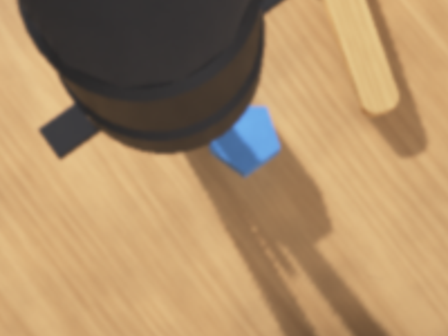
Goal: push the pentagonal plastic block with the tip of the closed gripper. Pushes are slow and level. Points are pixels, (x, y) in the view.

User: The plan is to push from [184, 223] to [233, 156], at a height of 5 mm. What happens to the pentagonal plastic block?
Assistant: It slides along with almost no turn.

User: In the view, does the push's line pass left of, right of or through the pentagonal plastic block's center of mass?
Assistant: Through it

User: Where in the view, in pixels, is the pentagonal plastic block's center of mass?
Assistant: [244, 139]

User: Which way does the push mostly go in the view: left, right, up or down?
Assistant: up
